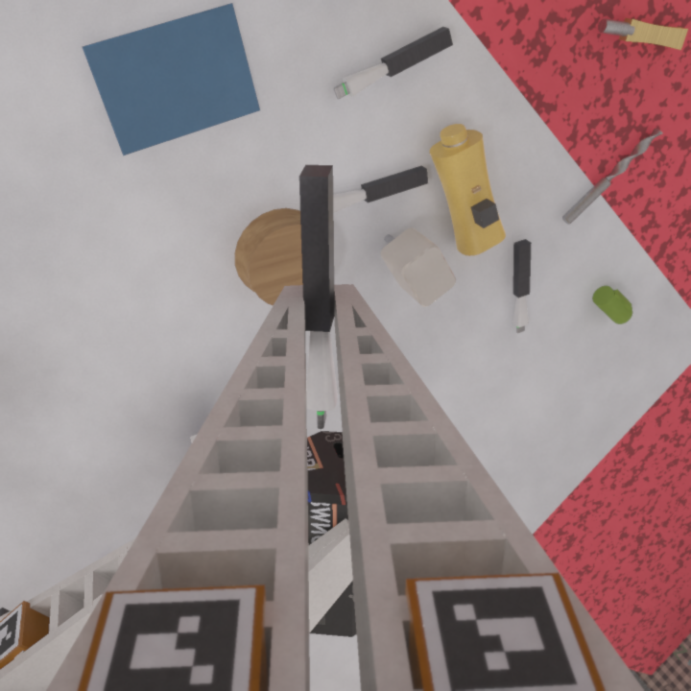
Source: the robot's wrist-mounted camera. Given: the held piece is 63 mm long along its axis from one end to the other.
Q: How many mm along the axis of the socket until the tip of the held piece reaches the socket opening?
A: 9.1 mm
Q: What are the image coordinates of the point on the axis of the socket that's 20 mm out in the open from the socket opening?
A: (340, 382)
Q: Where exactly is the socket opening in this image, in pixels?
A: (340, 449)
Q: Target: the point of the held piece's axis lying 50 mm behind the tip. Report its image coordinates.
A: (317, 229)
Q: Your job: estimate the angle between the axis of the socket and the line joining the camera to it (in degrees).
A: 52.8°
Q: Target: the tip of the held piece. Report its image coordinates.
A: (321, 422)
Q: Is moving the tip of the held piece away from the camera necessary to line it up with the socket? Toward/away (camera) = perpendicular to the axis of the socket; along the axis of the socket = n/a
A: yes
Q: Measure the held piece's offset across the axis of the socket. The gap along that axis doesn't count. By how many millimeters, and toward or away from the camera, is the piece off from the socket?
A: 0.9 mm toward the camera.
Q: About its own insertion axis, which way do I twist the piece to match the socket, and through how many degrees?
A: Counterclockwise, through 22.5 degrees.
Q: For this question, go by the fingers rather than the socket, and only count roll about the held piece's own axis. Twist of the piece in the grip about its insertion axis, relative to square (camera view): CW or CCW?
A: CW
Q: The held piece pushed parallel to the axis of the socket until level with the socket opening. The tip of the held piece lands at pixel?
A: (322, 452)
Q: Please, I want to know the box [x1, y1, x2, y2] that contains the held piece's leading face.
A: [317, 415, 326, 429]
